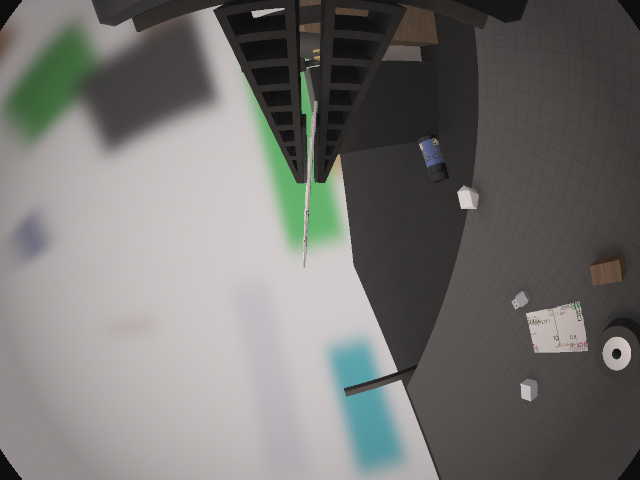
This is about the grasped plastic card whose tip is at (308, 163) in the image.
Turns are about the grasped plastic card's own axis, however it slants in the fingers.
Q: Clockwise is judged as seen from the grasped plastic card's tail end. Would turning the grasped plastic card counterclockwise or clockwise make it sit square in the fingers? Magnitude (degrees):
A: counterclockwise, 5°
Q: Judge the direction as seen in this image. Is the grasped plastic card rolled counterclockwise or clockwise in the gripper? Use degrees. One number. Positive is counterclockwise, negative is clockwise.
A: -5
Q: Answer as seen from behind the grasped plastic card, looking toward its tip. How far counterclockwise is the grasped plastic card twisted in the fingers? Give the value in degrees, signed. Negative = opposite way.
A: -5
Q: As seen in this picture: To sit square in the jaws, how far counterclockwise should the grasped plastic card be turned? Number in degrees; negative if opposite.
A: 5
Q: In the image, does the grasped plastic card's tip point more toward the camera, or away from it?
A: away
